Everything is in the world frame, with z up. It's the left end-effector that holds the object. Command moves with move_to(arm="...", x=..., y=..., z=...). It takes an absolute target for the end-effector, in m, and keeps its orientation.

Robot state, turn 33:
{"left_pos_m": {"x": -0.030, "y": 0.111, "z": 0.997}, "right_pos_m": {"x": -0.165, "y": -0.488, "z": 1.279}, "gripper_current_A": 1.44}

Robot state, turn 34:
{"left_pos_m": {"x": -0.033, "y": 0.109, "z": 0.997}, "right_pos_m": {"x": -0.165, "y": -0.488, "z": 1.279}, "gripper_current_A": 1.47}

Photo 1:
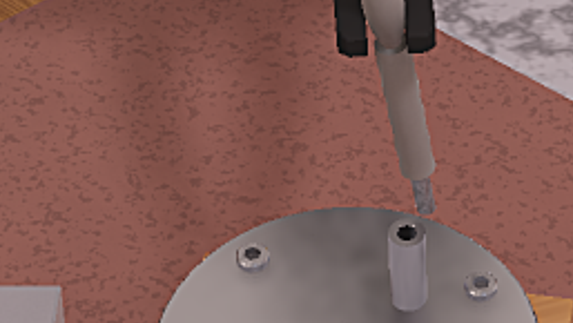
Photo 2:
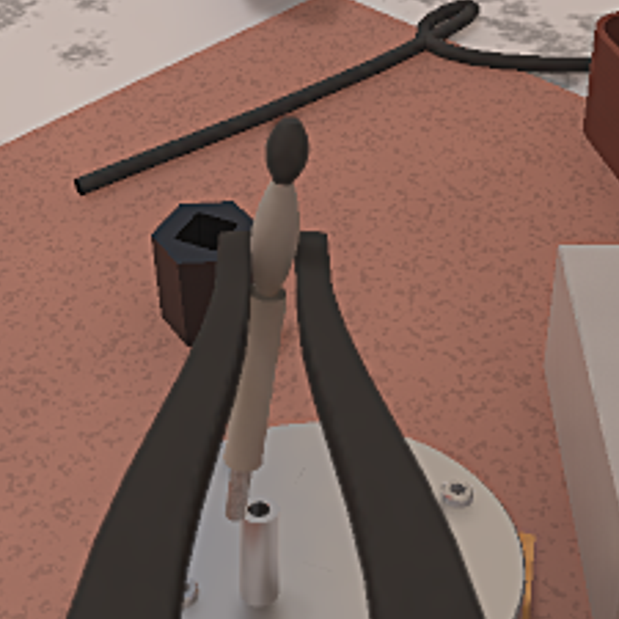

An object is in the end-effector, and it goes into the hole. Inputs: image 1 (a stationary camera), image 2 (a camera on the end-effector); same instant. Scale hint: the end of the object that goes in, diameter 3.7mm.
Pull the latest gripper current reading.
1.47 A

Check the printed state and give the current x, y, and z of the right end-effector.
{"x": -0.165, "y": -0.488, "z": 1.279}

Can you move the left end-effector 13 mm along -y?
move_to(arm="left", x=-0.033, y=0.096, z=0.997)

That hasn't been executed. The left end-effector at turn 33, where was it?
{"x": -0.030, "y": 0.111, "z": 0.997}
